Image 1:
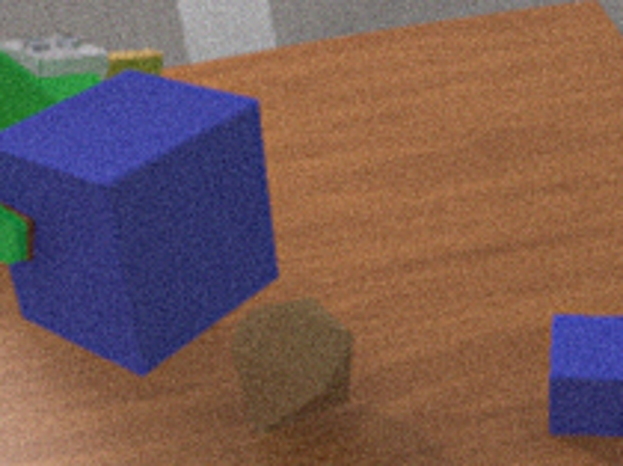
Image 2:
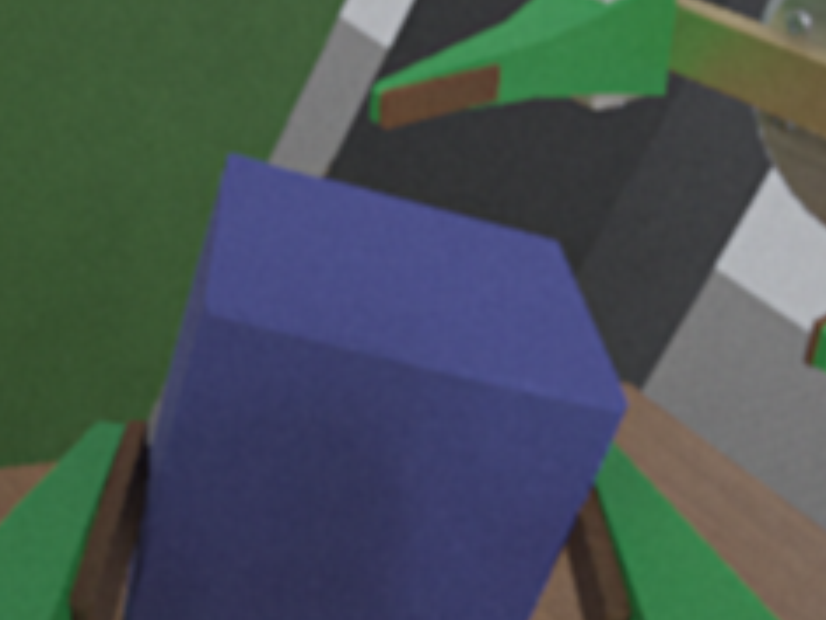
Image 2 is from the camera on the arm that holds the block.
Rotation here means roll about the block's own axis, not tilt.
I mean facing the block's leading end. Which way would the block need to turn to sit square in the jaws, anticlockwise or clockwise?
Clockwise
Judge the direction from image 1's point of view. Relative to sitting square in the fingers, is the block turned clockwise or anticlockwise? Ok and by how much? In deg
Anticlockwise, 15 degrees
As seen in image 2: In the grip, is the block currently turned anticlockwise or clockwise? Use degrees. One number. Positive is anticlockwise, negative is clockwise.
-15
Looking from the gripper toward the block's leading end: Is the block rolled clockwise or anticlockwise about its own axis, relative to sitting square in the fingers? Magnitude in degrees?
Clockwise, 15 degrees
